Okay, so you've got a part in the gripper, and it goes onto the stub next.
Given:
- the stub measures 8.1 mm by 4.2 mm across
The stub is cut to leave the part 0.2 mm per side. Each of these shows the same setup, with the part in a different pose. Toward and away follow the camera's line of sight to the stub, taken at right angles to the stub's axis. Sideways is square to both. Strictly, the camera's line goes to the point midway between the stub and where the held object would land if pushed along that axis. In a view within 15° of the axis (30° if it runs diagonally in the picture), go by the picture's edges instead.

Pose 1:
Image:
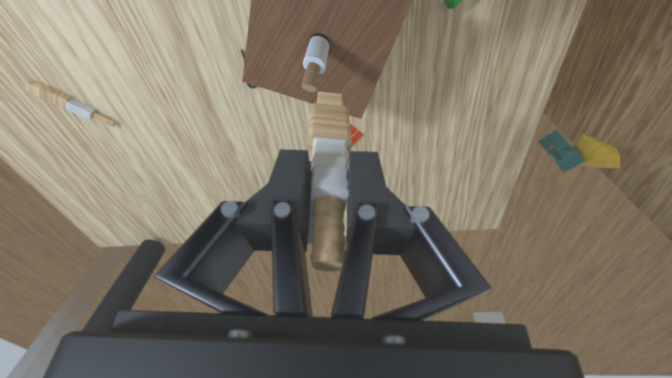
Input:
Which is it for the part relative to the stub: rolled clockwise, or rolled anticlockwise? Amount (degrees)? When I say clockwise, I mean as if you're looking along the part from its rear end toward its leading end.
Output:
11° anticlockwise
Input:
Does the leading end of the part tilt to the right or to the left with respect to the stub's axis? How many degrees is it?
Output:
3° left
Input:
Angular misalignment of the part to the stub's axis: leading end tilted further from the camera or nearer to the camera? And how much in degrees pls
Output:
1° nearer
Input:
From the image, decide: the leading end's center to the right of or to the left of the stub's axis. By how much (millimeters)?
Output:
11.7 mm right
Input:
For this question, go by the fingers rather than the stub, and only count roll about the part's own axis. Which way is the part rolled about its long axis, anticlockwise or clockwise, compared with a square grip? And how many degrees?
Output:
7° clockwise
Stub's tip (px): (308, 87)
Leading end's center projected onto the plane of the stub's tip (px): (330, 89)
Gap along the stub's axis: 12.3 mm

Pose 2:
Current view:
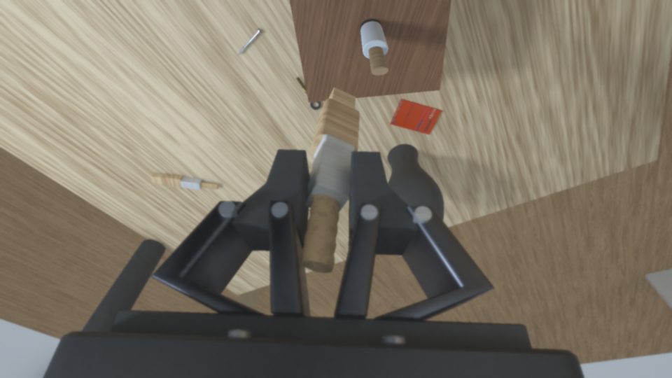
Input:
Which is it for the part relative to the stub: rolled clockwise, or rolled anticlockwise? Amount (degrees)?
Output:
31° clockwise
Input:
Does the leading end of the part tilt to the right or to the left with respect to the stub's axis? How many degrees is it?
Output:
3° right
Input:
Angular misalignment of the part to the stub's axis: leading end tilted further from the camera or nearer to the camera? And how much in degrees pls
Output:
3° nearer
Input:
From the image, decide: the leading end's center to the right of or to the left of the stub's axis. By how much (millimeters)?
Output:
19.7 mm left
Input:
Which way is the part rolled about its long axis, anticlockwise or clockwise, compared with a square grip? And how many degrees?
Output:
24° clockwise
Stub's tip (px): (379, 71)
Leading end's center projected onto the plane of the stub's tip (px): (341, 96)
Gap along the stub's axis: 2.9 mm

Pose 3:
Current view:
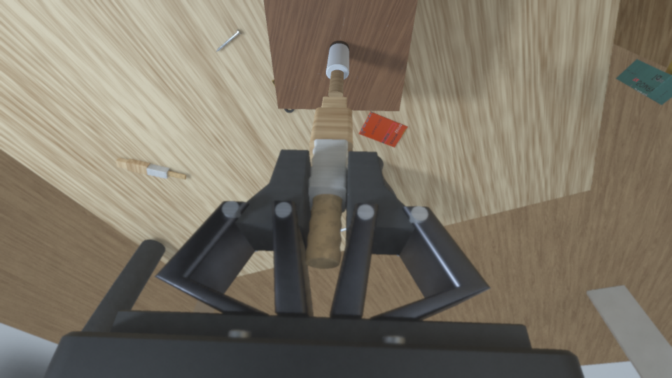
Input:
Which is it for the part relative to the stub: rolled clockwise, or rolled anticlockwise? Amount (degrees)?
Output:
0°
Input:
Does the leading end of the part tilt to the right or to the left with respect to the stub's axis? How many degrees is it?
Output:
0°
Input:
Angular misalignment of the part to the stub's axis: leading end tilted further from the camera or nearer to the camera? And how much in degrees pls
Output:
0°
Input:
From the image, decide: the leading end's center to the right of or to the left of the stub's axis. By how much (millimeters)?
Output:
0.0 mm
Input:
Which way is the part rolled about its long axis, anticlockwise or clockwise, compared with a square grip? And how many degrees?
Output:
0°
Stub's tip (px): (335, 94)
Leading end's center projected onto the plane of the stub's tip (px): (335, 94)
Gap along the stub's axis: 11.1 mm

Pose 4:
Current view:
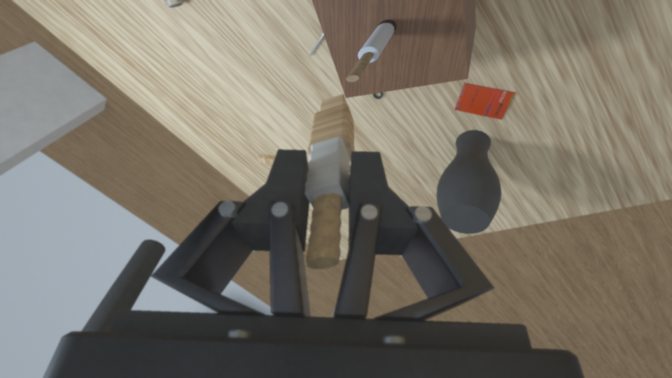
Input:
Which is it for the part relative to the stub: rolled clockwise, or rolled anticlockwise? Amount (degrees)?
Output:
0°
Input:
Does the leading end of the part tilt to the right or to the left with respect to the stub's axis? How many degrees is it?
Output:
13° left
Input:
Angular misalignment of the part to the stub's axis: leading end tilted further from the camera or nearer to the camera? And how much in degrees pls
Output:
15° further
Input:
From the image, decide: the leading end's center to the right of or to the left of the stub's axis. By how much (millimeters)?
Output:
0.0 mm
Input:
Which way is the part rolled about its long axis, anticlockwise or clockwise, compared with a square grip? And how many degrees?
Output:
20° anticlockwise
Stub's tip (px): (352, 78)
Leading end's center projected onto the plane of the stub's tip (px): (352, 78)
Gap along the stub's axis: 28.3 mm

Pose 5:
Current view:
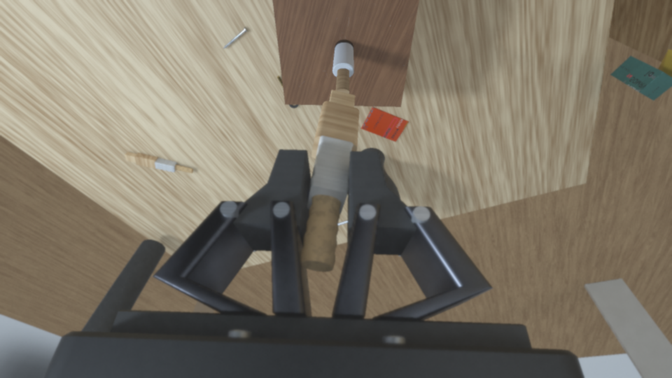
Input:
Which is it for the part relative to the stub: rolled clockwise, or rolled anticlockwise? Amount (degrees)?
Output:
12° clockwise
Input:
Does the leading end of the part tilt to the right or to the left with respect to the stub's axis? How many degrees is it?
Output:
3° right
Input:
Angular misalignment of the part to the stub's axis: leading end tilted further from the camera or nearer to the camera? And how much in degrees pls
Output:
2° nearer
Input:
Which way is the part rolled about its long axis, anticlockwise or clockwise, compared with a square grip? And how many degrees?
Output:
12° clockwise
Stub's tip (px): (342, 92)
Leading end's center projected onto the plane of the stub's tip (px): (342, 80)
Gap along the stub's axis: 24.0 mm

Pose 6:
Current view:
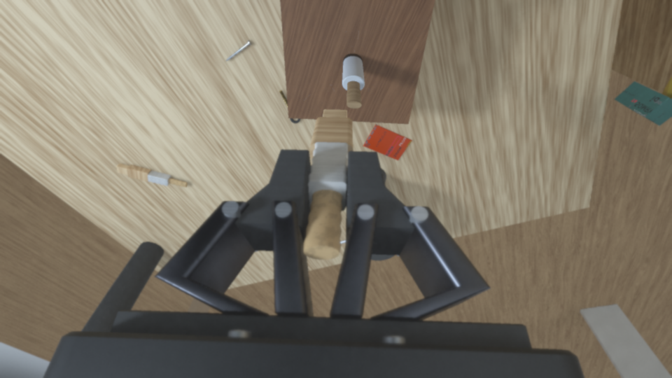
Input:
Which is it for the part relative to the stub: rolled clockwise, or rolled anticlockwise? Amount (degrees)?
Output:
2° anticlockwise
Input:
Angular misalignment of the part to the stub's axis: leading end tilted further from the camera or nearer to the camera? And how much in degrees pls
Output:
4° further
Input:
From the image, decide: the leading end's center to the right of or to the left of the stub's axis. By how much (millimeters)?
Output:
10.0 mm left
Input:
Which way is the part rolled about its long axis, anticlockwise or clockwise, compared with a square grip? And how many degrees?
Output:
0°
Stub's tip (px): (354, 104)
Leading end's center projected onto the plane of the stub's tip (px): (336, 109)
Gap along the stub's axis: 9.9 mm

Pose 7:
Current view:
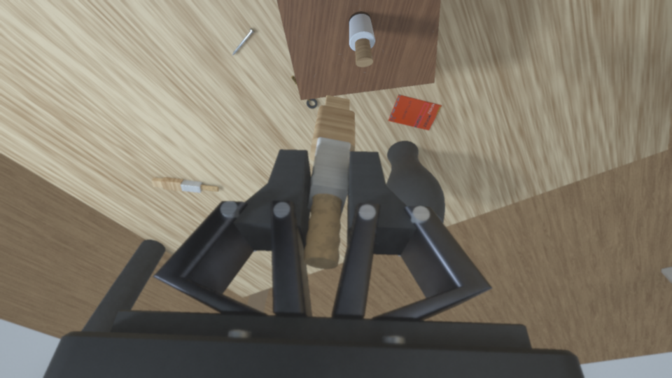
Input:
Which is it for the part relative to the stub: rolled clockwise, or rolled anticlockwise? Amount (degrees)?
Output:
19° clockwise
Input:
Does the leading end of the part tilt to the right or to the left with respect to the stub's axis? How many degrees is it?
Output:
1° right
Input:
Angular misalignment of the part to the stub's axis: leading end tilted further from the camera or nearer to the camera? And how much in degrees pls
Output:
0°
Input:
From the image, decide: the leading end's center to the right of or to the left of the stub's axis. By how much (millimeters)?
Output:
13.6 mm left
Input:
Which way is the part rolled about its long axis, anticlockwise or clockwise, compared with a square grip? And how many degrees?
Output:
10° clockwise
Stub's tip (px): (364, 62)
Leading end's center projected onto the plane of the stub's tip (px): (336, 104)
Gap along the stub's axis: 0.2 mm

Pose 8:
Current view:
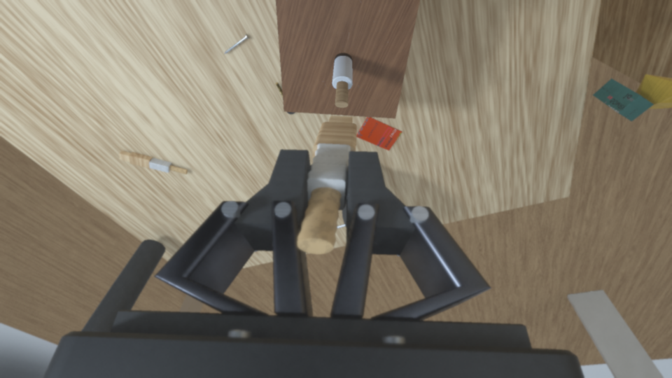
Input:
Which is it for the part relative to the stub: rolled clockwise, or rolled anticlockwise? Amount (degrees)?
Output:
2° anticlockwise
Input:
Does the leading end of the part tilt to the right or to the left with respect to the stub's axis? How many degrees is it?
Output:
3° right
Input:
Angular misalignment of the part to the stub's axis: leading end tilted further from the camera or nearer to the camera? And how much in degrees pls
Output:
10° further
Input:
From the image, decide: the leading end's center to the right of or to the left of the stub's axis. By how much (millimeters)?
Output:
0.2 mm right
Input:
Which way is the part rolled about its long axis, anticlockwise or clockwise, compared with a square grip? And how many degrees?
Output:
0°
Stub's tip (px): (341, 104)
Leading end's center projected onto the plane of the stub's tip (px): (342, 99)
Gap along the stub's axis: 29.1 mm
